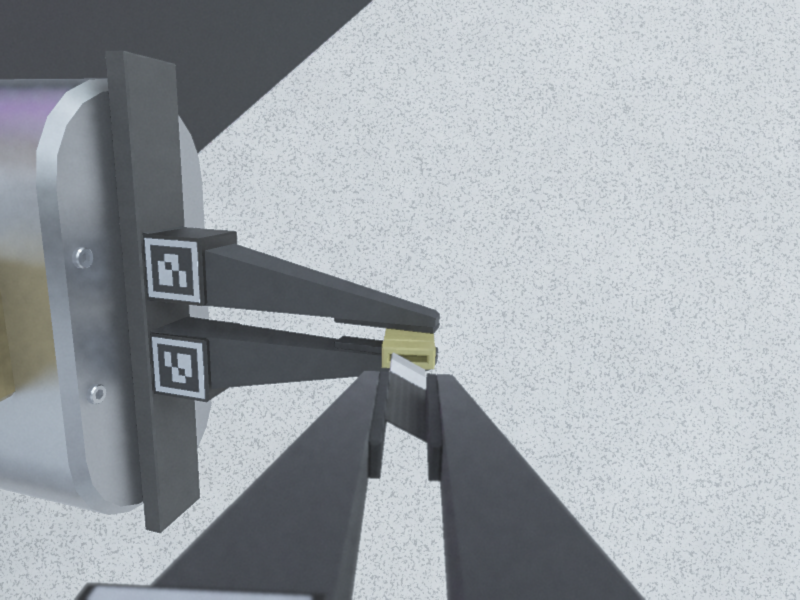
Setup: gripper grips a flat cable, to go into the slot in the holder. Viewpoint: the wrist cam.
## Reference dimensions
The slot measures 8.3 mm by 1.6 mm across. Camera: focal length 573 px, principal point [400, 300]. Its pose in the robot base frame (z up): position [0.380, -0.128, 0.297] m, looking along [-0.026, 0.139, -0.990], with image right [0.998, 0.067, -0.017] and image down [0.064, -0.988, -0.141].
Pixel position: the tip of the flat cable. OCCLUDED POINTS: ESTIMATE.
[408, 362]

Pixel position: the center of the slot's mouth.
[408, 358]

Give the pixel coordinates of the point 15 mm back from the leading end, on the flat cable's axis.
[407, 392]

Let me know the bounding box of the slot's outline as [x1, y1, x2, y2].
[389, 354, 428, 363]

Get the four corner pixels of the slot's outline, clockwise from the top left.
[389, 354], [428, 356], [427, 363], [389, 361]

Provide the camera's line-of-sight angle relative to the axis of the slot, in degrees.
20

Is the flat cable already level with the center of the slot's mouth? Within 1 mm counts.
no

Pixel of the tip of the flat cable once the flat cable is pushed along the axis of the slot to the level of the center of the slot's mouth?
[409, 345]

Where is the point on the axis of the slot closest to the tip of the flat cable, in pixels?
[407, 376]

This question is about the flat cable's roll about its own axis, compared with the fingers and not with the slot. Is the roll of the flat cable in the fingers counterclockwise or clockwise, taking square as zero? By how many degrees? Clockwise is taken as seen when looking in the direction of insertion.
28 degrees clockwise

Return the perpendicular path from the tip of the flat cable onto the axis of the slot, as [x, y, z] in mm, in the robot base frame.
[0.1, -2.7, -1.1]

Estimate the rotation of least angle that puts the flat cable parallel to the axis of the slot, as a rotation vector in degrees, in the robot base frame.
[0, 0, 0]

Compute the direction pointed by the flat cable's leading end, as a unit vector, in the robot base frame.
[-0.01, 0.37, -0.93]

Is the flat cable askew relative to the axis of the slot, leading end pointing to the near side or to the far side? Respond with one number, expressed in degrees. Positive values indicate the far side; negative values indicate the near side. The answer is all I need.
0

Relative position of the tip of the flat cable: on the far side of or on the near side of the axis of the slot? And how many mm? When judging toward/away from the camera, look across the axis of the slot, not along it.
2.9 mm to the near side

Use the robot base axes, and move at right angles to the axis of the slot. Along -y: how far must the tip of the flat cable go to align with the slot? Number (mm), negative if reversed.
2.7

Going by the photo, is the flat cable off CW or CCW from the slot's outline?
It's off 28° CW.

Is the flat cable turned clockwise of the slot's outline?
Yes.

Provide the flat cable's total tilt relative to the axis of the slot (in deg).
0
